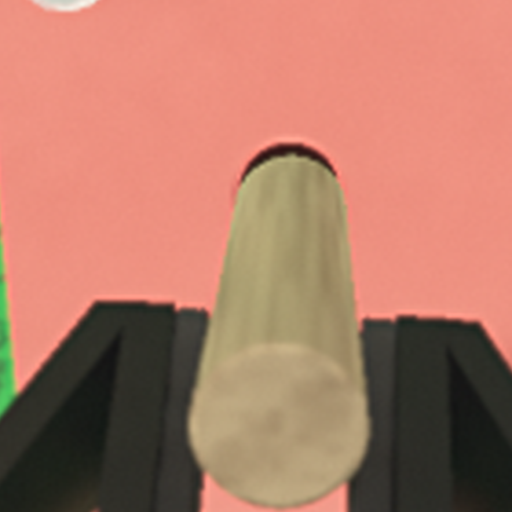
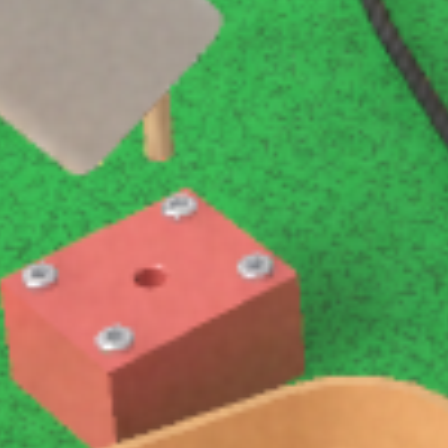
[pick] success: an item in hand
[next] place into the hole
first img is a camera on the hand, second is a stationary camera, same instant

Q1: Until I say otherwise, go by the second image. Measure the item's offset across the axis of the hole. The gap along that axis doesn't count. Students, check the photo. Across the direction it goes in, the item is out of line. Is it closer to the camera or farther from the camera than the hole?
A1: Farther

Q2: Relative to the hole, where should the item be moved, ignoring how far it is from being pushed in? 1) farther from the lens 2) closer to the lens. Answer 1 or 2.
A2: 2

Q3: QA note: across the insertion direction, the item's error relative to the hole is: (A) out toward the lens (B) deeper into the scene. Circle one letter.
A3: B

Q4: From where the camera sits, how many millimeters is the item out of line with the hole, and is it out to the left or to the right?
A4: 3.9 mm, to the right

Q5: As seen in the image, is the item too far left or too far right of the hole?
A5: Too far right

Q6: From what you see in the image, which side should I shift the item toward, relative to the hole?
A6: The left
